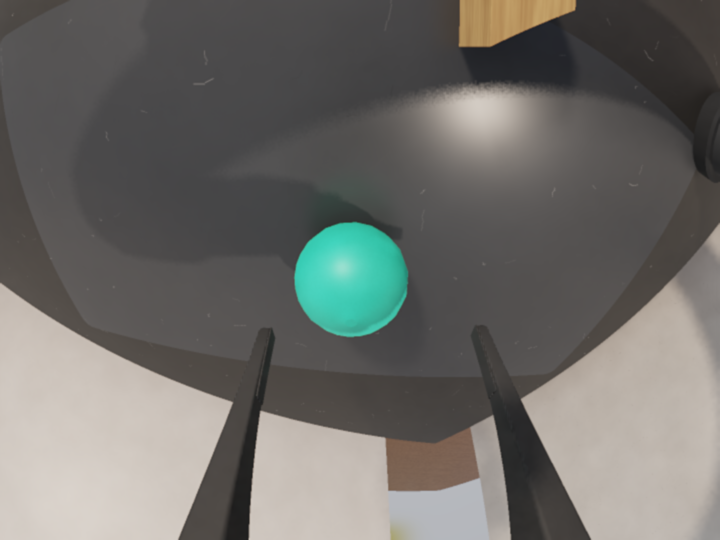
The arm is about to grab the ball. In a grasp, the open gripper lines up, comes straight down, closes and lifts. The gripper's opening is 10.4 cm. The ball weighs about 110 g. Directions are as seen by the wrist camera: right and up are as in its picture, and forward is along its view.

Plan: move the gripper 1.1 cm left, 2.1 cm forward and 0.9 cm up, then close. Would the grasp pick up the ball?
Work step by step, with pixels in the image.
Open fingertips: (265, 309) and (442, 309)
Their height above the table: 5.9 cm
Way in: clear.
The fingers overlap it by 1.1 cm from their tips.
They meet a corner or a slope.
That's too steep for friction to hold.
Answer: No
